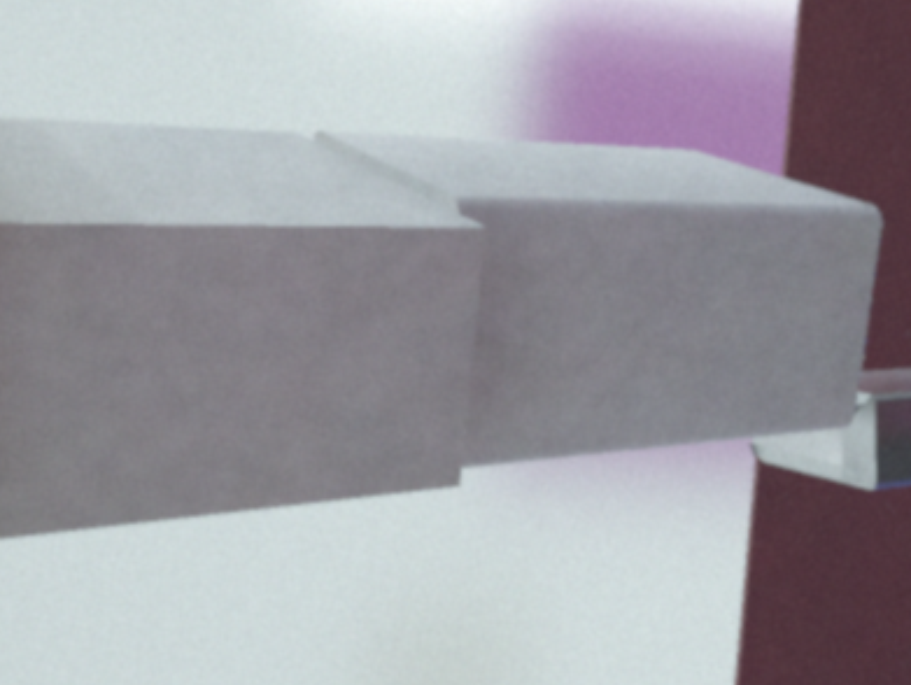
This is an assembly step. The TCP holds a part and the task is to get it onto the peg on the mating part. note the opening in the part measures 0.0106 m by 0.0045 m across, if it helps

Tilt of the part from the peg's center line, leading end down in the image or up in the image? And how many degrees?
0.5 deg up

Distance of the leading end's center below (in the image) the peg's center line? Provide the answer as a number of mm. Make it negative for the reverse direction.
-7.2

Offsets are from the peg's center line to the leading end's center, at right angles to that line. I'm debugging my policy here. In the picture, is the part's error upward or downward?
Upward

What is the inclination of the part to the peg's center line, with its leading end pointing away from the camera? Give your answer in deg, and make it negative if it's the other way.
5.7

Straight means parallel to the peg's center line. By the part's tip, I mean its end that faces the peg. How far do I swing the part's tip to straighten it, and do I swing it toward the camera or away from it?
5.7°, toward the camera

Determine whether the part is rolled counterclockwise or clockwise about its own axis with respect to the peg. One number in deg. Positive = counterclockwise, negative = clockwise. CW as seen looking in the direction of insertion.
-12.6

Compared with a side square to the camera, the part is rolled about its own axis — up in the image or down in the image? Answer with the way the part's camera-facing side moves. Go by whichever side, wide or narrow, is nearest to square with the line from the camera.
Down

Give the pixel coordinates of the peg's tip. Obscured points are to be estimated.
(795, 431)

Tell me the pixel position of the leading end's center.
(766, 277)

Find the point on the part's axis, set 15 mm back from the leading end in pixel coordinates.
(457, 283)

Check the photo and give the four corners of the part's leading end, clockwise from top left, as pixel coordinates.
(690, 148), (888, 208), (857, 432), (667, 333)

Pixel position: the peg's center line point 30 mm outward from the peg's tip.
(62, 494)

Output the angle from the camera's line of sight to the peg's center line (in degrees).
59.3

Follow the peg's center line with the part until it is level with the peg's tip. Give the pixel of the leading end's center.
(797, 277)

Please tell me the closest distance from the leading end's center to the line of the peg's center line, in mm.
7.3
